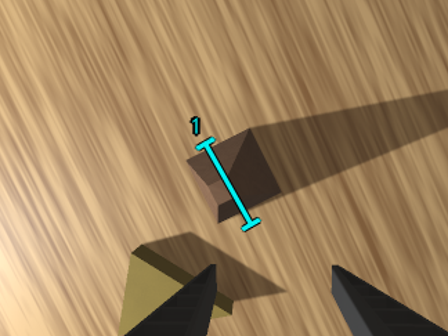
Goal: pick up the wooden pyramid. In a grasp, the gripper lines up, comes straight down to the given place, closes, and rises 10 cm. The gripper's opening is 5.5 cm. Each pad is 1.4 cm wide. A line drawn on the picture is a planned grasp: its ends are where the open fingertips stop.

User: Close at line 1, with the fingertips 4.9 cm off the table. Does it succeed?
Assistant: Yes
